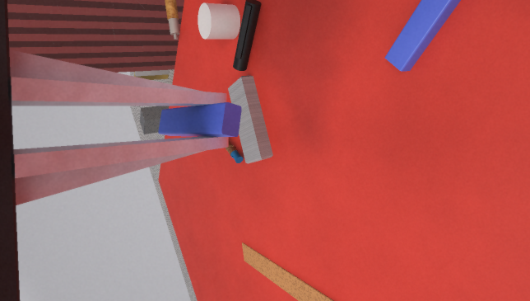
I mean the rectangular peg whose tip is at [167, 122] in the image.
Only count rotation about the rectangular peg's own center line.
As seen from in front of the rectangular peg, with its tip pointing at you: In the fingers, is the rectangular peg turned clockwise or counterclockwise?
counterclockwise
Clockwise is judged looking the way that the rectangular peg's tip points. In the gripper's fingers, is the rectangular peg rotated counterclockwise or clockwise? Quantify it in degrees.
12.7° clockwise
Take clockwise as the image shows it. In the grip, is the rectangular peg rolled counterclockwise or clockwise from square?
clockwise
